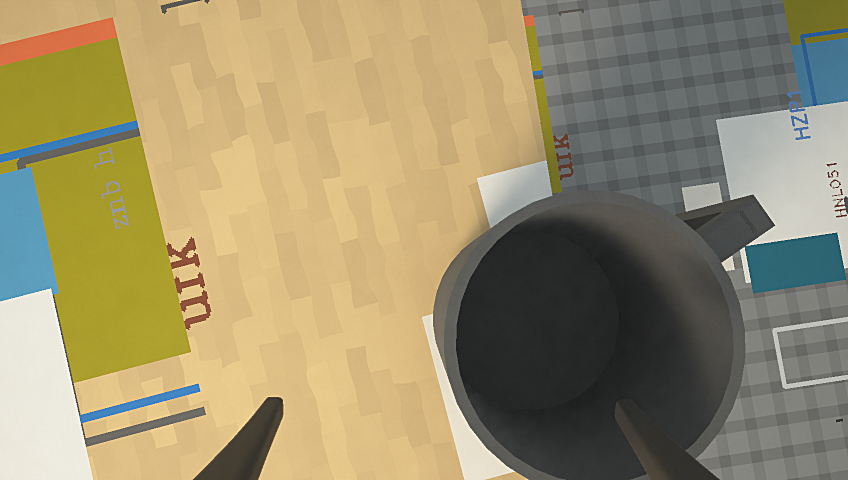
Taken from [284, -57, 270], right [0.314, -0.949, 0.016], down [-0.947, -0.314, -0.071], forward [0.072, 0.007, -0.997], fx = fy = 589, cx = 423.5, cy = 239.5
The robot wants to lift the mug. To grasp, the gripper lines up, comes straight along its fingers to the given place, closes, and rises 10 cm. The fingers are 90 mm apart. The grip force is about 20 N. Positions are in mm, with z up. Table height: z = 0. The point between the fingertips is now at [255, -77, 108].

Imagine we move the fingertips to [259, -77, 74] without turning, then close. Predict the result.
It's held firmly, and lifts cleanly.
